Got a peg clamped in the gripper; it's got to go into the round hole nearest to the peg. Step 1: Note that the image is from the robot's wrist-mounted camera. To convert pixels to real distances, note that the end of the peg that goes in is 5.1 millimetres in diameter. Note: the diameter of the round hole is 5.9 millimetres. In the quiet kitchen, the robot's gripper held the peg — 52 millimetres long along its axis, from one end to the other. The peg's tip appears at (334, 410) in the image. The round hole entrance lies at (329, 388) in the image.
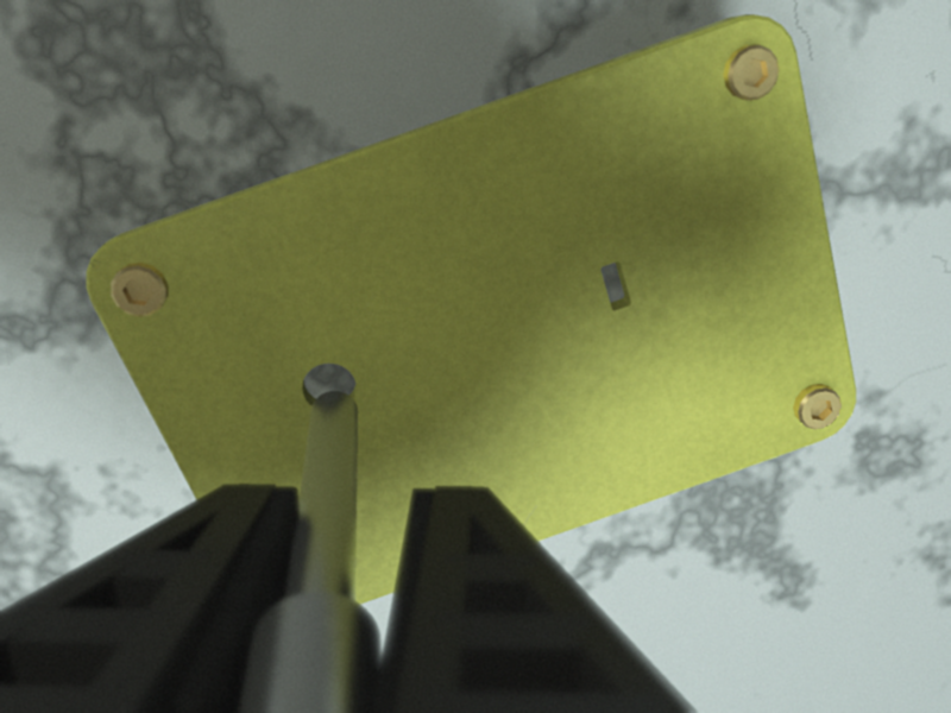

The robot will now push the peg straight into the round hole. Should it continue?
Not yet. Move the peg 0.8 mm to the left and 2.5 mm toward the viewer. Then push it straight in.
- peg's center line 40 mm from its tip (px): (317, 646)
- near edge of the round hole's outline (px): (331, 363)
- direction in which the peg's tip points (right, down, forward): [-0.12, -0.35, 0.93]
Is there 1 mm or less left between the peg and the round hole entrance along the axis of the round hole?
yes
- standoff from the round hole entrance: 0.1 mm
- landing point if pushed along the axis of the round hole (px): (334, 409)
